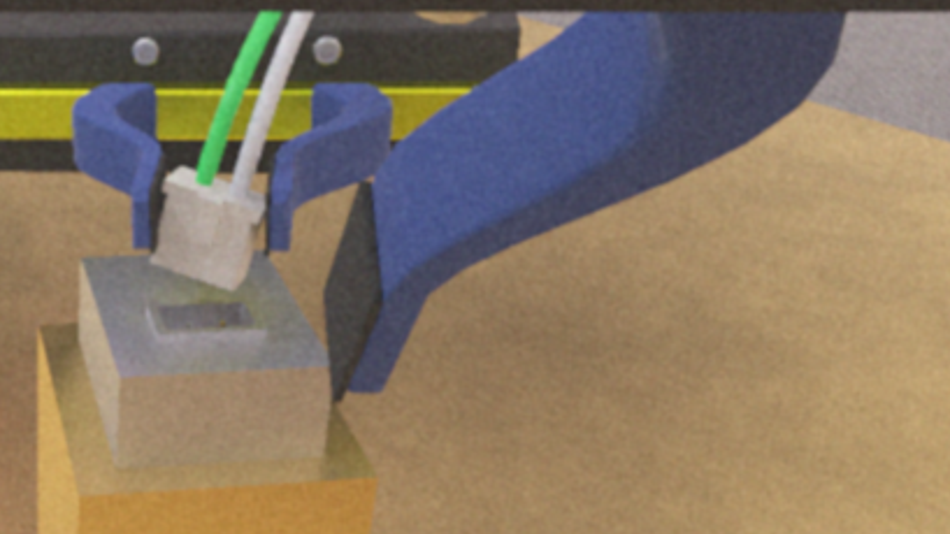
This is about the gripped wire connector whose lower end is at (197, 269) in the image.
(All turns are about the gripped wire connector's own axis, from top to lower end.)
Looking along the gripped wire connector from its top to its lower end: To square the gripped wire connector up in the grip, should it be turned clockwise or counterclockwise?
counterclockwise
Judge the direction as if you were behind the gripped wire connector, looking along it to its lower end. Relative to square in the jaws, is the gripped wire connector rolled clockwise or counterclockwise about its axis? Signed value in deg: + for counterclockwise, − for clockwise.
-11.4
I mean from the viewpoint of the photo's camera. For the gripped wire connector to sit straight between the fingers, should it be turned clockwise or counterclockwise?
counterclockwise
